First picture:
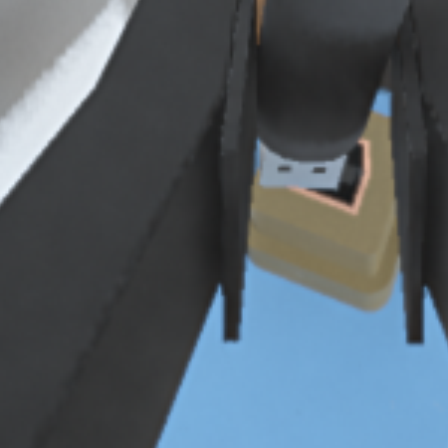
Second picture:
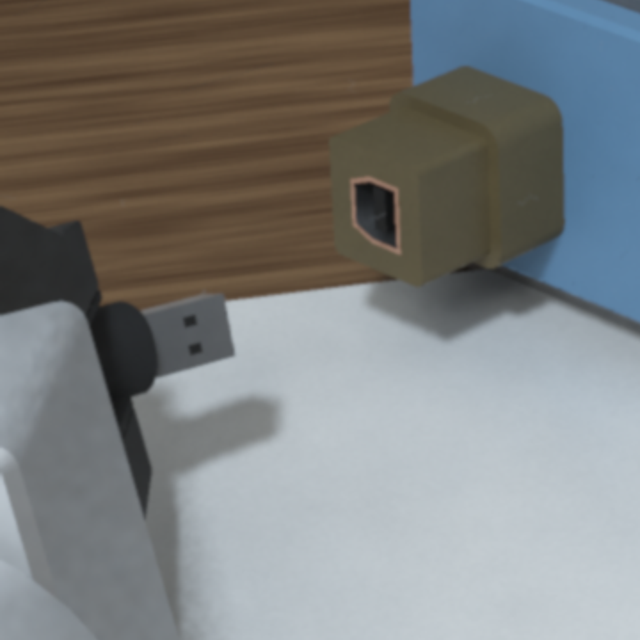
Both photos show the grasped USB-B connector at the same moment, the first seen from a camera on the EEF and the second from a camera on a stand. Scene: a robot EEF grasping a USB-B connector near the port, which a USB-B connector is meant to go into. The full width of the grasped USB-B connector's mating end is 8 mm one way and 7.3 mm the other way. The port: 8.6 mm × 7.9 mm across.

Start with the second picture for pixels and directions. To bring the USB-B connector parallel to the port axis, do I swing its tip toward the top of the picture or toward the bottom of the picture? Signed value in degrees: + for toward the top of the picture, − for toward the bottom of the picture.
8

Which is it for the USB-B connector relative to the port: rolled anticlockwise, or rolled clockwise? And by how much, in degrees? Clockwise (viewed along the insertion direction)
20° anticlockwise

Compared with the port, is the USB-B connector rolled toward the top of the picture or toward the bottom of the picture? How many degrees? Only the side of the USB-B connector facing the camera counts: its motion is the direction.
20° up

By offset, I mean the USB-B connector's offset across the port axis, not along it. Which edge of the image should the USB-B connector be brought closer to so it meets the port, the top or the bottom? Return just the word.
top

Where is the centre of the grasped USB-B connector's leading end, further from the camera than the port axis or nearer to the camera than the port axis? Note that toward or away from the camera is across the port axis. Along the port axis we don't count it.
nearer

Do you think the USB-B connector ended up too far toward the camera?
Yes

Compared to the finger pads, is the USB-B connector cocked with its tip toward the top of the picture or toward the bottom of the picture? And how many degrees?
6° down

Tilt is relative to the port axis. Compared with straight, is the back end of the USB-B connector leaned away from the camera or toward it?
Away from the camera

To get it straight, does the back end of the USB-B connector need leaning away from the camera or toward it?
Toward the camera
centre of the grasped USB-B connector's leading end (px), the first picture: (297, 152)
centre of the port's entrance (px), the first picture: (332, 165)
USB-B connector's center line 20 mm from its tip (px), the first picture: (315, 77)
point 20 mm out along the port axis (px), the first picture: (328, 118)
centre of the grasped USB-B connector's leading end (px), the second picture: (214, 324)
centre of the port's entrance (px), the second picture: (375, 211)
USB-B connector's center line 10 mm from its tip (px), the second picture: (147, 342)
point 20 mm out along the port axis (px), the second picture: (263, 262)
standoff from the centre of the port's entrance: 36.2 mm
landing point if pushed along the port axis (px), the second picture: (422, 229)
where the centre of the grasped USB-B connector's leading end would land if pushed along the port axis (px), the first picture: (310, 235)

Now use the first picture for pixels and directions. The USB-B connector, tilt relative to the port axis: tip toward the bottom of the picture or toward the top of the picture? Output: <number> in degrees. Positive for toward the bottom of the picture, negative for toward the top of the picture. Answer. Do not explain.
4

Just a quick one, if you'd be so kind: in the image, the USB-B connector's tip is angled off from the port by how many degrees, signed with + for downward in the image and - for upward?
+4°
